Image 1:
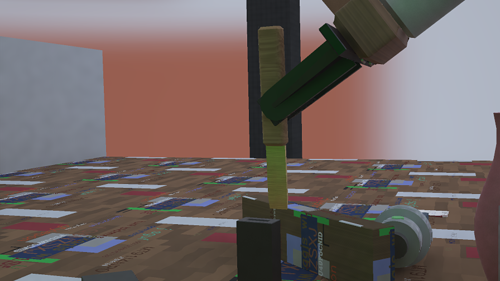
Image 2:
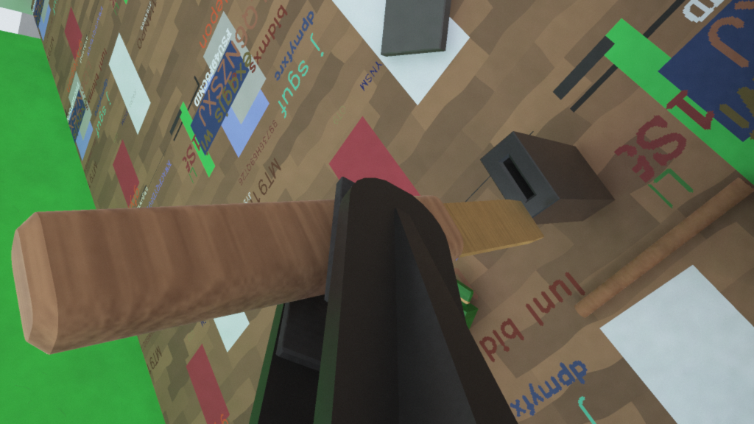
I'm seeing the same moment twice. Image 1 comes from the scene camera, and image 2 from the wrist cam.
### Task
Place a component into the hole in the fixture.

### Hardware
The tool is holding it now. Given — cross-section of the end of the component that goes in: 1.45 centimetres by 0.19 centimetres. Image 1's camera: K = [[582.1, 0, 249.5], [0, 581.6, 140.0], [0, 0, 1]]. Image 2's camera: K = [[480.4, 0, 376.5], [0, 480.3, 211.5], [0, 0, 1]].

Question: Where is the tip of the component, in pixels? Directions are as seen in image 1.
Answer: (278, 208)

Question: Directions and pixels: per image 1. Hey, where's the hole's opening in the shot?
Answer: (258, 220)

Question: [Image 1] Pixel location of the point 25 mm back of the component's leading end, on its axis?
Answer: (277, 174)

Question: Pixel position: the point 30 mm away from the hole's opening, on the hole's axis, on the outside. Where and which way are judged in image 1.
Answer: (257, 178)

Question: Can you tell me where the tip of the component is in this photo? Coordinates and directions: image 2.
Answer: (531, 219)

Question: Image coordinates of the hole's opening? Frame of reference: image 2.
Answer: (516, 177)

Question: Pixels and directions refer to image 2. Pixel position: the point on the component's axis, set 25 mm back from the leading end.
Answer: (486, 225)

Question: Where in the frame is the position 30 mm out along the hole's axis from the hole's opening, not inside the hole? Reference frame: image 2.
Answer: (469, 173)

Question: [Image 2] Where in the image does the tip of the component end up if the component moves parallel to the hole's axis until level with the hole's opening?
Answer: (543, 218)

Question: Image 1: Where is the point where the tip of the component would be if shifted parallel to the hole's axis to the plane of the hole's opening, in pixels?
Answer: (278, 221)

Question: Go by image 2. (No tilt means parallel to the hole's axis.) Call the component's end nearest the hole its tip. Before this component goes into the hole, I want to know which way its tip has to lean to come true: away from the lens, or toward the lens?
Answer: Away from the lens

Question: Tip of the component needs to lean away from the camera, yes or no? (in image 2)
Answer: Yes

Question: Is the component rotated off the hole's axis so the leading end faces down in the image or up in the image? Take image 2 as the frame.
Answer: Up

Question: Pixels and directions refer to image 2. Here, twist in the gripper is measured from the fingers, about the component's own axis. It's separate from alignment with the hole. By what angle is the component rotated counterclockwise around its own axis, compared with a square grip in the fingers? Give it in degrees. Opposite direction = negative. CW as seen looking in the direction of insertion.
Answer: -6

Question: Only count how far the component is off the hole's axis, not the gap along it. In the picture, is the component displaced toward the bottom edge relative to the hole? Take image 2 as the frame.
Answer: Yes

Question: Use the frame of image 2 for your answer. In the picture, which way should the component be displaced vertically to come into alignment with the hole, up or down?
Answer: Up

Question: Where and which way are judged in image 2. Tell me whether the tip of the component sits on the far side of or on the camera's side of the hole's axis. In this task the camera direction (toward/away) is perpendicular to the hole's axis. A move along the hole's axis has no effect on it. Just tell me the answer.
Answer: Camera's side

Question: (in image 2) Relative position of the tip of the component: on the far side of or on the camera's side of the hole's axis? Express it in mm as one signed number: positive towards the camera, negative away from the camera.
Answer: 10

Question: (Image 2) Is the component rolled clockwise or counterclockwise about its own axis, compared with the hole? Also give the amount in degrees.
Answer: 1° counterclockwise

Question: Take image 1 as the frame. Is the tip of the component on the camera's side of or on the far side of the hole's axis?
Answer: Camera's side

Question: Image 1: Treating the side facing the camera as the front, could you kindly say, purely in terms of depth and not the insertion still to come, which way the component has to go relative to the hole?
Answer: Toward the back
